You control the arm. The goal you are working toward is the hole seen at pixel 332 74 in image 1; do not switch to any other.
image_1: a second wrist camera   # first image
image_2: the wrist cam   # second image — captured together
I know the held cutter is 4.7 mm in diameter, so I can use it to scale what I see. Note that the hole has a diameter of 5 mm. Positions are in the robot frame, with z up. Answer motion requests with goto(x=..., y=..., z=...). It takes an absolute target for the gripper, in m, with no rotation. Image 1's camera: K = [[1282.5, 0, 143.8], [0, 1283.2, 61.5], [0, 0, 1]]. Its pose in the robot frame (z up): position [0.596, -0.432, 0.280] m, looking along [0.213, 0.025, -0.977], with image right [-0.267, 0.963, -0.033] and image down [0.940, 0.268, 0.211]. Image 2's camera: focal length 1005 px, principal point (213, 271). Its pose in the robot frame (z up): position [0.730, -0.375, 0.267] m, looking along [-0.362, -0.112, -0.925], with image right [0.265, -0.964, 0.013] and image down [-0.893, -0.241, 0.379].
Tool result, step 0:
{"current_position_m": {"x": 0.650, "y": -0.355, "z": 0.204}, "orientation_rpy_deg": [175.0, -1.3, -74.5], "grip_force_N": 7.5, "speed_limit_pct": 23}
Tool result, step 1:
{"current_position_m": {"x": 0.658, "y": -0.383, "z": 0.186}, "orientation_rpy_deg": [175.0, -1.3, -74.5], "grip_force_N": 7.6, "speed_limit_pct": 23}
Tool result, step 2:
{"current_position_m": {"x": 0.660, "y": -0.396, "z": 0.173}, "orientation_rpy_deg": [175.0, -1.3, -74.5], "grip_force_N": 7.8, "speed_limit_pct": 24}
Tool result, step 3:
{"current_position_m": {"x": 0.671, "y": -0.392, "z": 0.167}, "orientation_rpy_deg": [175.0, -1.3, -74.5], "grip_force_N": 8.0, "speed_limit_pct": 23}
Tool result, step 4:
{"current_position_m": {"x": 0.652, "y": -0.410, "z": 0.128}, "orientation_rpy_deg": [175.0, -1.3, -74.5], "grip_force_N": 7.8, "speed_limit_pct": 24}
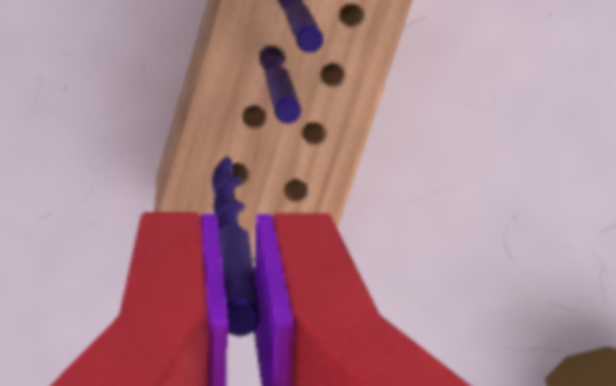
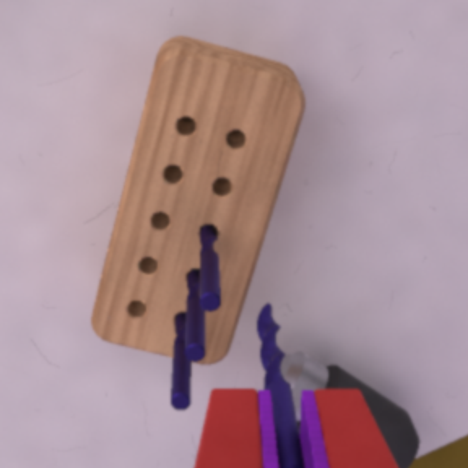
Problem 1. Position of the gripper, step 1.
{"x": 0.658, "y": -0.383, "z": 0.186}

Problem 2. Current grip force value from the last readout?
7.8 N

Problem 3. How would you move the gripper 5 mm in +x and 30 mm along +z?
goto(x=0.657, y=-0.410, z=0.158)

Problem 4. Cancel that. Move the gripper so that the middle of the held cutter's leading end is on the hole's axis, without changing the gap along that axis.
goto(x=0.644, y=-0.388, z=0.128)
